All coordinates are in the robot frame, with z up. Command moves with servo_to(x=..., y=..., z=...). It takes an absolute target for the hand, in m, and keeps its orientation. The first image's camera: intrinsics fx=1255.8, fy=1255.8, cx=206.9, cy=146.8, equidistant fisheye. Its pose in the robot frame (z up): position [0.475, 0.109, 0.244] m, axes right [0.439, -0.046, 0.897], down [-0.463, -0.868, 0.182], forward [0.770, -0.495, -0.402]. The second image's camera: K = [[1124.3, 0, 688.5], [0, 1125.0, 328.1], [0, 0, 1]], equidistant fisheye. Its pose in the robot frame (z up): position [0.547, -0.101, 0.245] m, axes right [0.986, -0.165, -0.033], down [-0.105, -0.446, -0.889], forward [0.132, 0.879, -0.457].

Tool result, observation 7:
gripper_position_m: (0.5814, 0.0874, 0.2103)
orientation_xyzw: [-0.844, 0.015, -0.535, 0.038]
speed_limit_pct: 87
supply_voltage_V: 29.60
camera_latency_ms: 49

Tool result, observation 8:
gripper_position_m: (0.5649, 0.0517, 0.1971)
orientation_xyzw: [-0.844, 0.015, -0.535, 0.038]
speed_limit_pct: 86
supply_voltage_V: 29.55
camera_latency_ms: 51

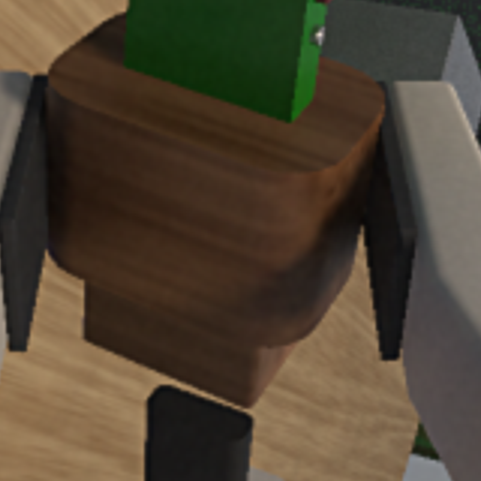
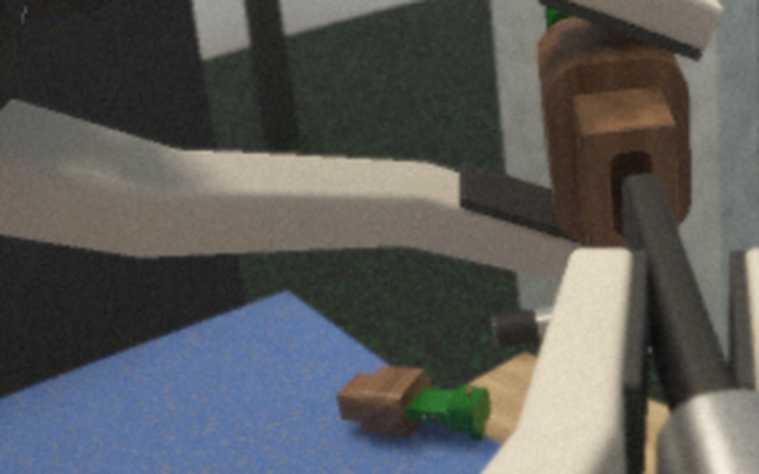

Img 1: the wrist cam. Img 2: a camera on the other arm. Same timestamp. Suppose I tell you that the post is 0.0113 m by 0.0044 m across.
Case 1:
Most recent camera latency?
51 ms
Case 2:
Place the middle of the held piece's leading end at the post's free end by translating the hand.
servo_to(x=0.5649, y=0.0425, z=0.1975)
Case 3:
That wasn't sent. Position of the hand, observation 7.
(0.5814, 0.0874, 0.2103)
